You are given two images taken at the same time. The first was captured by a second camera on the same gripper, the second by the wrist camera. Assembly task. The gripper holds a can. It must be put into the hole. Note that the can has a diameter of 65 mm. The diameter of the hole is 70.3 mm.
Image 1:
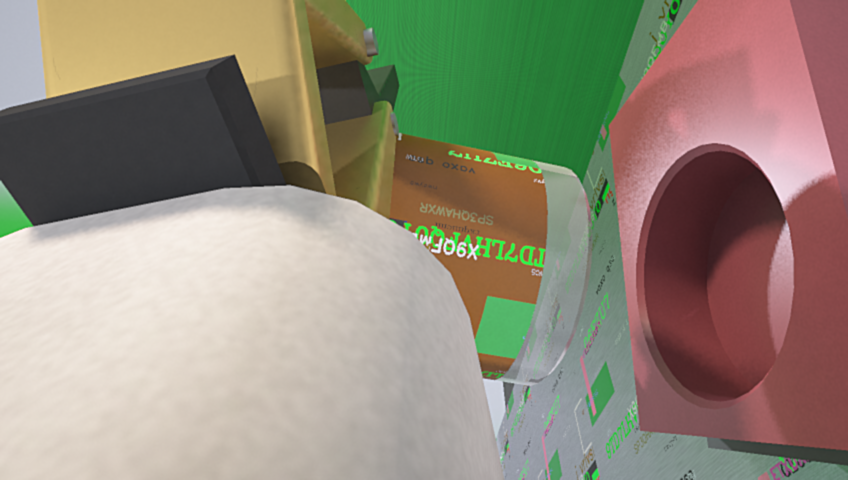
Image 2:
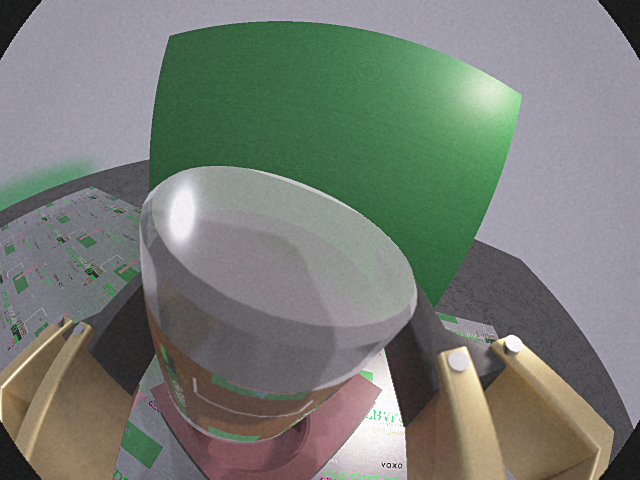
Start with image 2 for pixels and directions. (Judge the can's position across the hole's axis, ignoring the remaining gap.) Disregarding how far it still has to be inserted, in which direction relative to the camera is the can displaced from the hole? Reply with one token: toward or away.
away

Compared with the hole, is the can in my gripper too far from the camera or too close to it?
It's too far from the camera.

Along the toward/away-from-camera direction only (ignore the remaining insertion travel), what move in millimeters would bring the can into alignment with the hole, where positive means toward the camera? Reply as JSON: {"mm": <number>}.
{"mm": 6}

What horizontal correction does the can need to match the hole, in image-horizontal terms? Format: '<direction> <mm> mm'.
right 5 mm

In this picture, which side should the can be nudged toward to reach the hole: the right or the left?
It should be nudged toward the right.

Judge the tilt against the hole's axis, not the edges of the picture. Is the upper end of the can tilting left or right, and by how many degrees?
Right, 9 degrees

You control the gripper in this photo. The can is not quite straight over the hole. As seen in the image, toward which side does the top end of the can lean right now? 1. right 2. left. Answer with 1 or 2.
1

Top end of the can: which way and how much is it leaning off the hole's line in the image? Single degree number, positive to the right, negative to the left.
9°
